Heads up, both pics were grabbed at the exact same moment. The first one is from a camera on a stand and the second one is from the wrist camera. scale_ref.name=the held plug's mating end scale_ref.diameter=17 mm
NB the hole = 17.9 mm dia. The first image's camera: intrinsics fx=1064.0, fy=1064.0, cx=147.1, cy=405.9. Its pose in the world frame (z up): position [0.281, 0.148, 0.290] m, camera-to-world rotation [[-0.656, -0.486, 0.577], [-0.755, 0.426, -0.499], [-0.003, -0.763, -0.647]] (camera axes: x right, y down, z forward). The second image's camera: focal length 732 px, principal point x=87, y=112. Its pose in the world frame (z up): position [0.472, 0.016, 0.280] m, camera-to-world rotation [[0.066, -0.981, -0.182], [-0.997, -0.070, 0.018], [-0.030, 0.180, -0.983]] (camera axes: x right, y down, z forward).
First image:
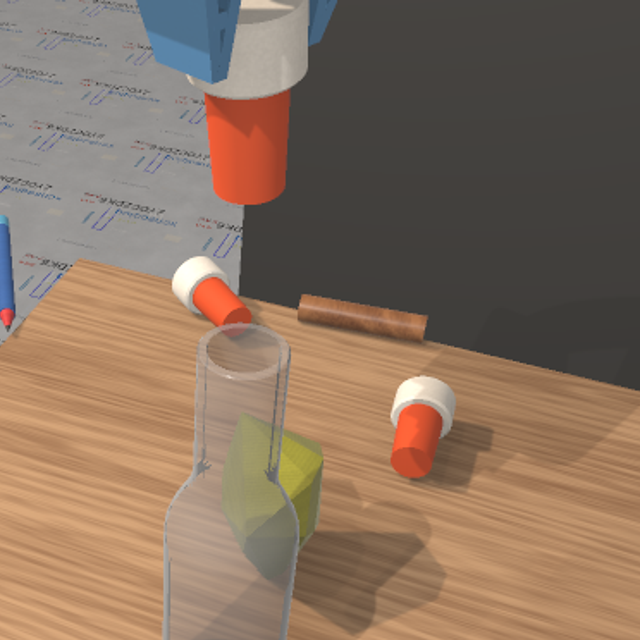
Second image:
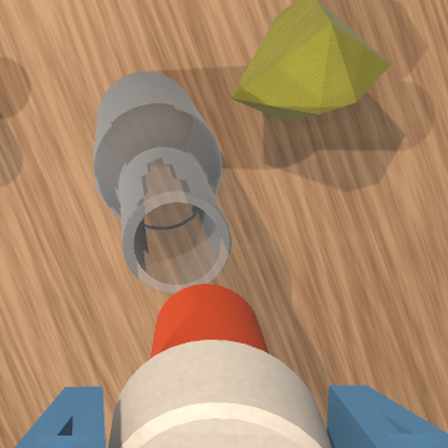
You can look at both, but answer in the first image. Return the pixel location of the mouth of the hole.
x=244, y=349

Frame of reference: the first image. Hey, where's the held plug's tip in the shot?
x=249, y=185

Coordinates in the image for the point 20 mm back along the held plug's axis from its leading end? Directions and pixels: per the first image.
x=247, y=99

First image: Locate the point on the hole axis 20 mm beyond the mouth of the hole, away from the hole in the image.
x=248, y=279

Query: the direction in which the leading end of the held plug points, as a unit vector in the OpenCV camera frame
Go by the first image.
[0.08, 0.73, 0.68]

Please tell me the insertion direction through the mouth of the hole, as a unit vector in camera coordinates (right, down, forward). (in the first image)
[0.00, 0.76, 0.65]

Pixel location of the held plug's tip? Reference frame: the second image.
x=206, y=332

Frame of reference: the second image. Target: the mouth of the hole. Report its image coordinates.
x=176, y=244

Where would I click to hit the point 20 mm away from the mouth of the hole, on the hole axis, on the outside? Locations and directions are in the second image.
x=187, y=283

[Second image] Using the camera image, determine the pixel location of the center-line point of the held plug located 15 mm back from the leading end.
x=211, y=385

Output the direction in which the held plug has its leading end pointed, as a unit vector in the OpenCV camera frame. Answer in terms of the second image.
[0.12, -0.16, 0.98]

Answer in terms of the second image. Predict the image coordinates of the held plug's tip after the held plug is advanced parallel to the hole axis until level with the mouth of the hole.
x=179, y=234

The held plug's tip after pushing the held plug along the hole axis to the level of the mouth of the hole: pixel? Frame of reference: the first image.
x=238, y=344

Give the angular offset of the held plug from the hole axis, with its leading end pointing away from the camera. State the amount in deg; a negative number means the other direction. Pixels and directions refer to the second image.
3

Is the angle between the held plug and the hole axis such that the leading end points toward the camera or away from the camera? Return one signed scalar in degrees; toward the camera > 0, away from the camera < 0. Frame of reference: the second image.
-3

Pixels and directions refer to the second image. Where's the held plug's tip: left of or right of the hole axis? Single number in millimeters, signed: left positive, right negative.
-1.1

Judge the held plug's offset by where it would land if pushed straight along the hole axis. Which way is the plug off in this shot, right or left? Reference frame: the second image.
It's off to the right.

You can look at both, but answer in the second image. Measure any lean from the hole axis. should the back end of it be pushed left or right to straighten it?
right

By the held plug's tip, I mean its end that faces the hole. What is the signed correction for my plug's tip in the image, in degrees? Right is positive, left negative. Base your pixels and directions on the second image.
-5°

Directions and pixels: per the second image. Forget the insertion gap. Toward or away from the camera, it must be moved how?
Away from the camera

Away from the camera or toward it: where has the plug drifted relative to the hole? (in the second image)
Toward it

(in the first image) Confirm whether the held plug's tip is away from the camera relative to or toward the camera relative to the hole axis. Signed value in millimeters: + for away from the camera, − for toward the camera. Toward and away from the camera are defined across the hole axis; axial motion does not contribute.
1.8

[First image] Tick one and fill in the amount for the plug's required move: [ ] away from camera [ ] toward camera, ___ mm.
Toward camera, 1.8 mm
